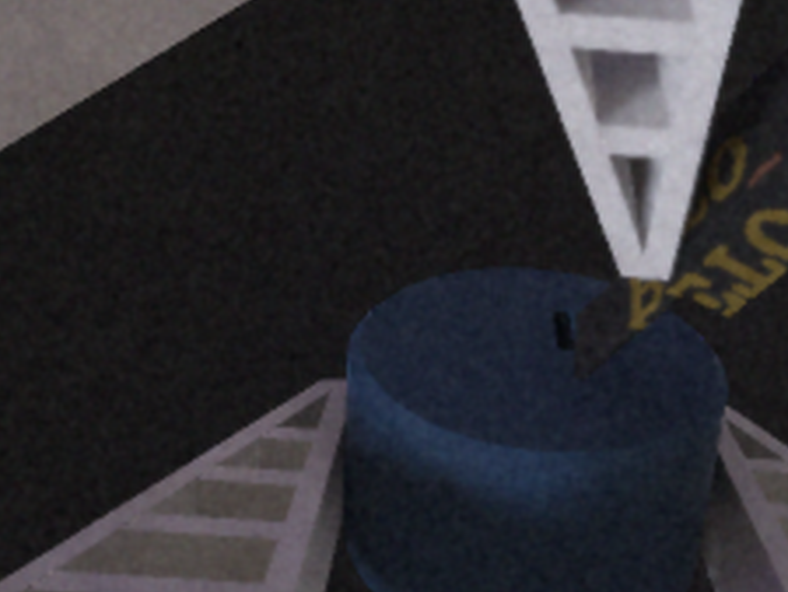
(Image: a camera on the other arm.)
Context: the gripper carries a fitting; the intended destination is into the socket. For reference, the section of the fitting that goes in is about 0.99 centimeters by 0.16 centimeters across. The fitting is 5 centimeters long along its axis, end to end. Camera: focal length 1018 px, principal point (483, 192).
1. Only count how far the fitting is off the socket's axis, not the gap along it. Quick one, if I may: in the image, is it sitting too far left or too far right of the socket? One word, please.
right
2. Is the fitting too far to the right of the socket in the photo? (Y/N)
Y
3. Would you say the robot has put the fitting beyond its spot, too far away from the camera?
No
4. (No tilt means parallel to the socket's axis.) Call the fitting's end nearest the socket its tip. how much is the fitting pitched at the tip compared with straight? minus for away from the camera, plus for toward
-20°
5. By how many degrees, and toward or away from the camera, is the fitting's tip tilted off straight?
20 degrees, away from the camera.
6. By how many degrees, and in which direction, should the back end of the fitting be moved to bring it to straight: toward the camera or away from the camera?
20°, away from the camera
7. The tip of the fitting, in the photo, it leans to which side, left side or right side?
left
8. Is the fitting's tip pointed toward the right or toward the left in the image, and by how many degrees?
Toward the left, 29°
